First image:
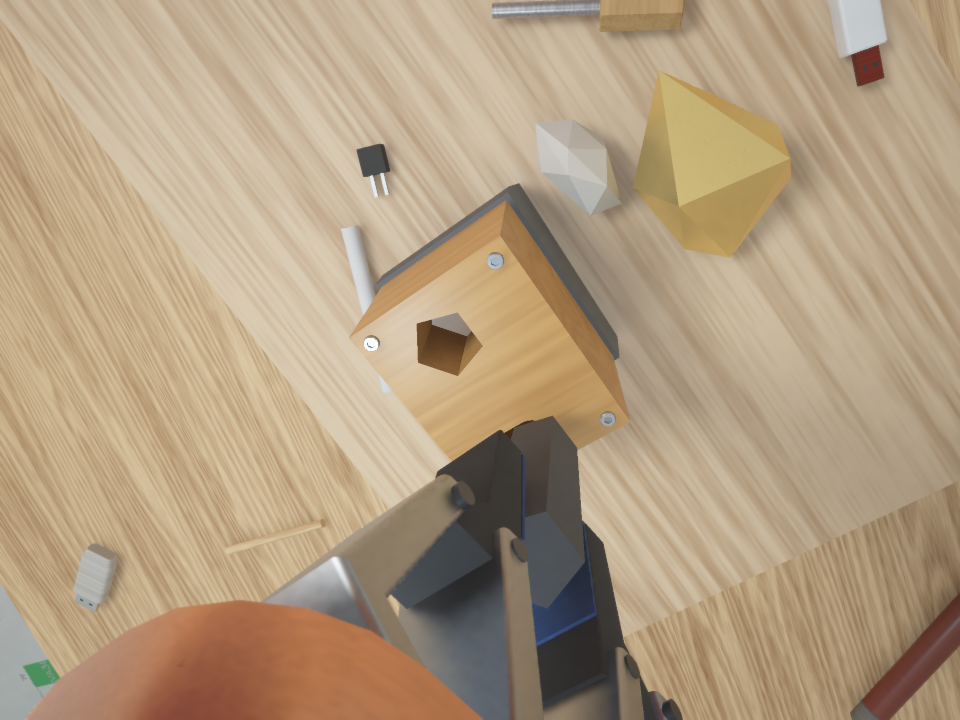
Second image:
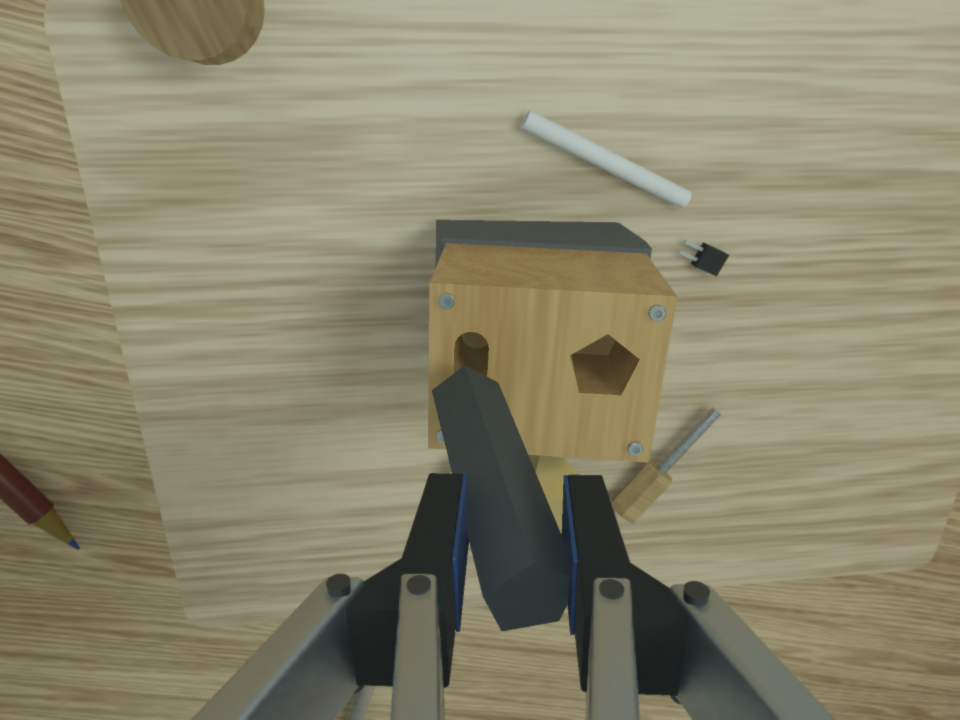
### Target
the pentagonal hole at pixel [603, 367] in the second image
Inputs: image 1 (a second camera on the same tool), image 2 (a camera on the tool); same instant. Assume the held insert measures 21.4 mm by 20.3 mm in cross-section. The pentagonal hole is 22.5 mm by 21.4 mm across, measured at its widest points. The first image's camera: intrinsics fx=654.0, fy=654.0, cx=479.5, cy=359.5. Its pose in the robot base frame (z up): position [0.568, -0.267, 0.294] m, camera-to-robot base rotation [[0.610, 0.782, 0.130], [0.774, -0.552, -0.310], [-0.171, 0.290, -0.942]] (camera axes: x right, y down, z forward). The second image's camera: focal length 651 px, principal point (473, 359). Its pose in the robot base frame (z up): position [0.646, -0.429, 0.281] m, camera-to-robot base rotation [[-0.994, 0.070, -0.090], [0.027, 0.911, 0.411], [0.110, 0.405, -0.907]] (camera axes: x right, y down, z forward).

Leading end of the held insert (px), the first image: (542, 447)
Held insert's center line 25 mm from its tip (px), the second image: (481, 443)

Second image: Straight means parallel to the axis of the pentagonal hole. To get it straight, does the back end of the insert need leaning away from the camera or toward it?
Toward the camera

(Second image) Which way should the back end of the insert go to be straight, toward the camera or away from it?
Toward the camera, by 8°.
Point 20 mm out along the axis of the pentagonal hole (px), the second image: (611, 395)
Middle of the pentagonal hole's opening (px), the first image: (446, 344)

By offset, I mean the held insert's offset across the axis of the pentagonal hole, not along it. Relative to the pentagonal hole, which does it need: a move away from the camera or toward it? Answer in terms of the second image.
toward

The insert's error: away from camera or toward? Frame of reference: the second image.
Away from the camera.
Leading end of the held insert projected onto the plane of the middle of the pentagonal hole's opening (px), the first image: (542, 431)

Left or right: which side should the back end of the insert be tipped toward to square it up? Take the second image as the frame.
Left

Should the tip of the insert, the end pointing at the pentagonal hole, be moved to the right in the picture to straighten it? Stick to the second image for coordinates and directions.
Yes
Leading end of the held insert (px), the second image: (465, 395)
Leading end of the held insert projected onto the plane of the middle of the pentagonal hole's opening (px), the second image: (467, 381)
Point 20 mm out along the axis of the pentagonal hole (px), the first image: (438, 371)
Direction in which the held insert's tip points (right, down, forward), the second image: [-0.19, -0.50, 0.84]

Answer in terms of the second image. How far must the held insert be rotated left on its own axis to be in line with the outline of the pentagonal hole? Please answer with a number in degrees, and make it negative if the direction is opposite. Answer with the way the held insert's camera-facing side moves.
-4

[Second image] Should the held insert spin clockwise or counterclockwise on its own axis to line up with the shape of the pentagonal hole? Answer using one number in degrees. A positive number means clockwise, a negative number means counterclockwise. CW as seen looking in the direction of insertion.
4

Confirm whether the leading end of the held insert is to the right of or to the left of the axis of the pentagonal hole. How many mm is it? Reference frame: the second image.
44.6 mm left

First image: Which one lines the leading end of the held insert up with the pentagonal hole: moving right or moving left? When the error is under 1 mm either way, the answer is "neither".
Left

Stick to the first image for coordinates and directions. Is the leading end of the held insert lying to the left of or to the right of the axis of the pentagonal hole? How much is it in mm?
34.7 mm right
